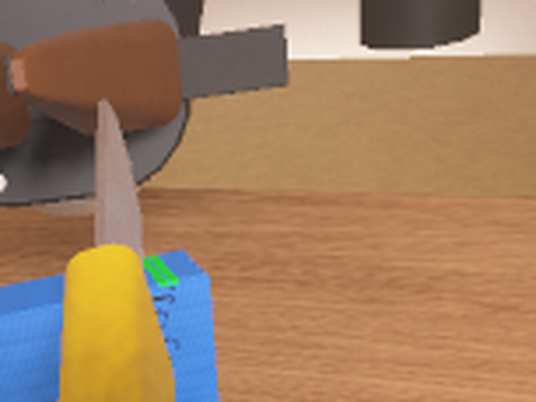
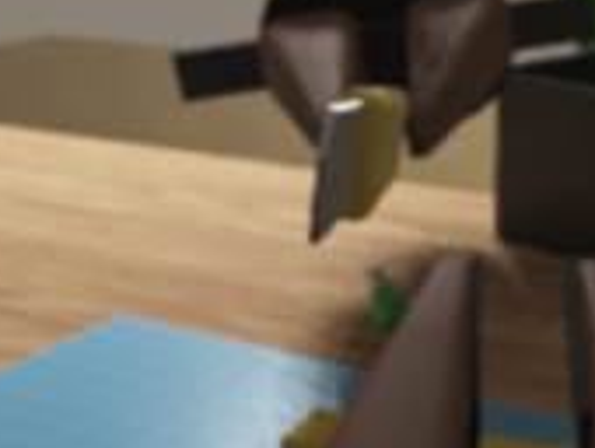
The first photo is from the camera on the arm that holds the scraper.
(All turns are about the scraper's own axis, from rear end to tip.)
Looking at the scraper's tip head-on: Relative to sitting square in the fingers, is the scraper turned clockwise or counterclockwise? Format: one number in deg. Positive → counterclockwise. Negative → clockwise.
-19
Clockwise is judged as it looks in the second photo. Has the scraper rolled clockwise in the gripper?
yes
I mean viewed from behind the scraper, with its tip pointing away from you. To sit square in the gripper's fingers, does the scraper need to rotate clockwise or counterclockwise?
clockwise
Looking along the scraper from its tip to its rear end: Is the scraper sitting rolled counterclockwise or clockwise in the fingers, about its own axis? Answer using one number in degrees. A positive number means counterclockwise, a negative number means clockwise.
-19
